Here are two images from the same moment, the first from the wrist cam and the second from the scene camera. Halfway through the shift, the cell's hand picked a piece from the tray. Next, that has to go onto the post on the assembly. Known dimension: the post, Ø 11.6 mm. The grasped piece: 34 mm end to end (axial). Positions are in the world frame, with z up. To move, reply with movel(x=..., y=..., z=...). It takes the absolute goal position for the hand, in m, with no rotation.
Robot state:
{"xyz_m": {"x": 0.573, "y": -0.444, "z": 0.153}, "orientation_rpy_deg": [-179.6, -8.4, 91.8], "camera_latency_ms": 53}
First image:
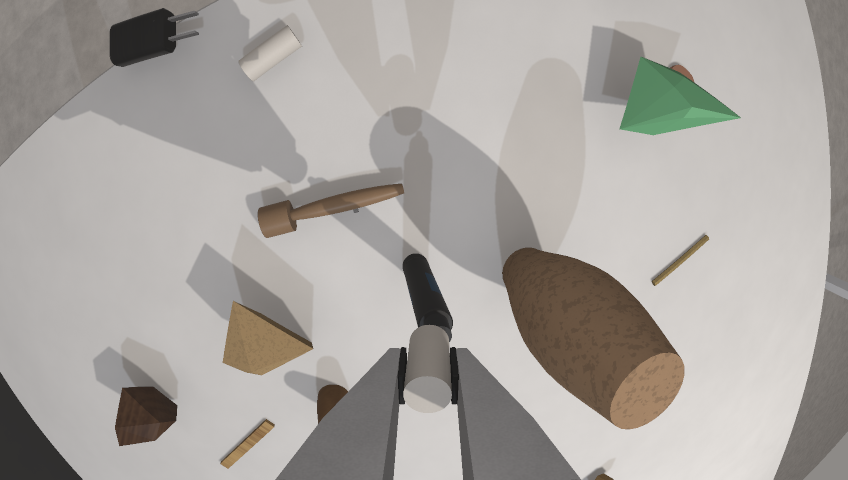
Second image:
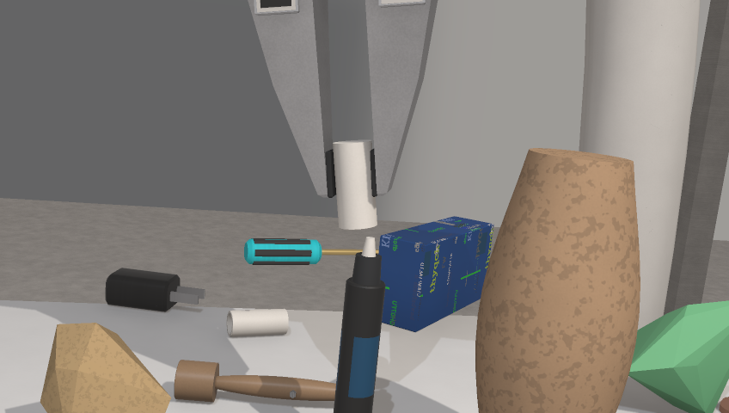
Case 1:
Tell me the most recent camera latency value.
53 ms

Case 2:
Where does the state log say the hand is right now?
{"x": 0.573, "y": -0.444, "z": 0.153}

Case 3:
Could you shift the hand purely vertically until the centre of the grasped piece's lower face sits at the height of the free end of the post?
movel(x=0.573, y=-0.444, z=0.150)
